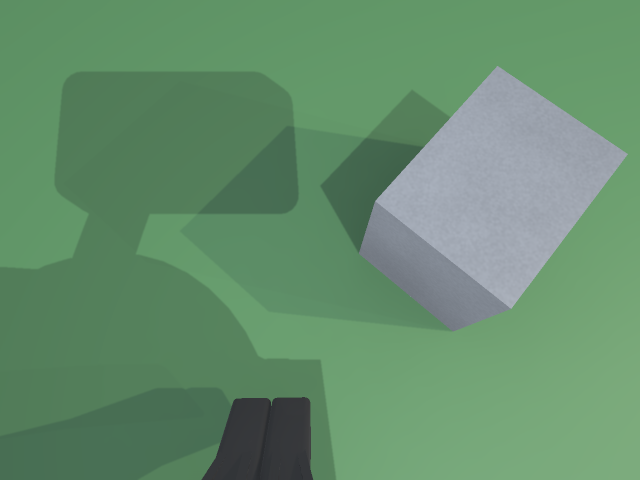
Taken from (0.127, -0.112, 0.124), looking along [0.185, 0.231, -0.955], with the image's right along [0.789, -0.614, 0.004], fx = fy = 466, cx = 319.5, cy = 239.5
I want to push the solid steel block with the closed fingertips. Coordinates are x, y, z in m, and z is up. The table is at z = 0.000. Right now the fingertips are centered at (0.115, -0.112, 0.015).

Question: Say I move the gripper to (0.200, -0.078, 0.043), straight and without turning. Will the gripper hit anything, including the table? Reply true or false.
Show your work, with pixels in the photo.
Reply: Path of the gripper's tip: (272, 420) to (493, 32)
Height above the table: 0.015 m to 0.043 m
After 0.040 m, a finger hits the solid steel block at (400, 237).
Answer: true

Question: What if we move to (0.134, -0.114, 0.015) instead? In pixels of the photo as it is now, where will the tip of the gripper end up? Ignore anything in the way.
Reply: (348, 372)

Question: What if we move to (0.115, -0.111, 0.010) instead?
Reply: (273, 417)

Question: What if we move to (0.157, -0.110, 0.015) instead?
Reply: (414, 296)
